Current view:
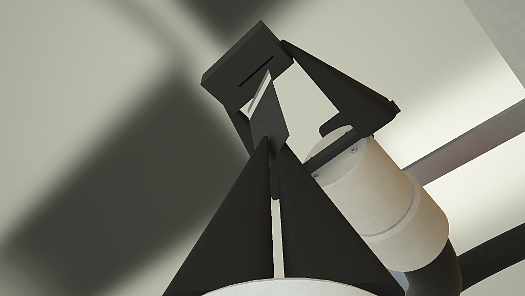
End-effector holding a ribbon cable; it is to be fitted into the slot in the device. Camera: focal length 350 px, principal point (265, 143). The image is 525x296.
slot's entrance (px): (256, 71)
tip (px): (257, 90)
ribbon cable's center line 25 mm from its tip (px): (263, 116)
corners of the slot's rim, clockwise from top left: (239, 85), (272, 56), (273, 57), (240, 86)
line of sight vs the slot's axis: 23°
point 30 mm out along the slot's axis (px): (257, 93)
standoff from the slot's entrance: 0.026 m
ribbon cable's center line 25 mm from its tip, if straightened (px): (259, 112)
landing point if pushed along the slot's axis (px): (256, 71)

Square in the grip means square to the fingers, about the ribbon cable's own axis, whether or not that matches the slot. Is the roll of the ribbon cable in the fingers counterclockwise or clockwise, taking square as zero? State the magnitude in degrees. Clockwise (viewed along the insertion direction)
29° clockwise

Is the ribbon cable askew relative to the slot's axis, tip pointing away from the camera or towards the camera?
towards

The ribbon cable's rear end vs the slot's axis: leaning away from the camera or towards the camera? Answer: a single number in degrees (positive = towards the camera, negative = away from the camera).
-6

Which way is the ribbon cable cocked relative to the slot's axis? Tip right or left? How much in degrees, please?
5° left

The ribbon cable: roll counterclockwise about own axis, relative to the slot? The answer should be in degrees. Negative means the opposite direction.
23

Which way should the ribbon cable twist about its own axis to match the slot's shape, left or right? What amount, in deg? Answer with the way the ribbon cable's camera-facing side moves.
23° right
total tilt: 7°
